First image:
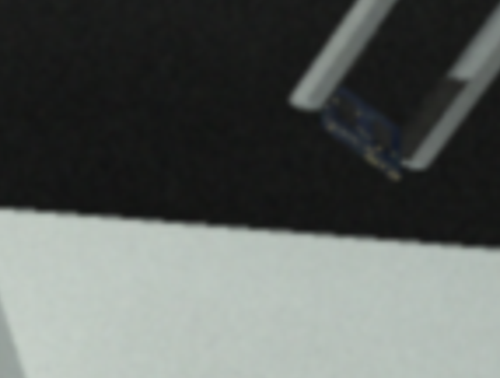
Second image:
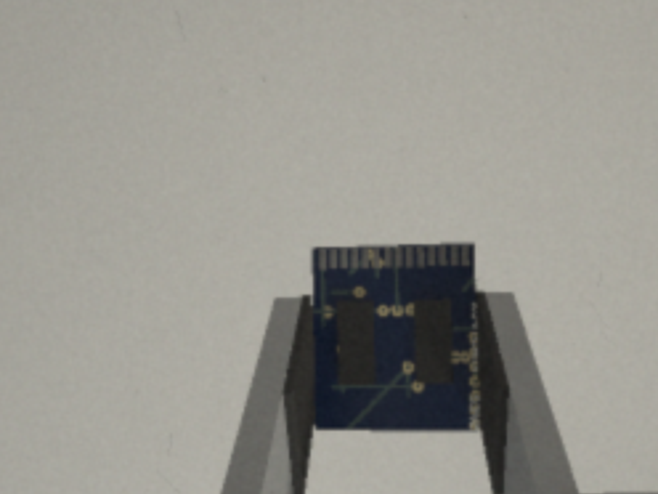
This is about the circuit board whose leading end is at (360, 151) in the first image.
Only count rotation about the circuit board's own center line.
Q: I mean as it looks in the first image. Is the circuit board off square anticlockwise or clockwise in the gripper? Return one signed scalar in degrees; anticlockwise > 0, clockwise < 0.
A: -7.3
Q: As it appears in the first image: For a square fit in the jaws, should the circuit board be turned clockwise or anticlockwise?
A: Anticlockwise
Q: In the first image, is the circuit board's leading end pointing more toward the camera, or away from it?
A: Toward
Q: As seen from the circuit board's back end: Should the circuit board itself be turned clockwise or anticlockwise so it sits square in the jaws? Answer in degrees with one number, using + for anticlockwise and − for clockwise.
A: -7.3
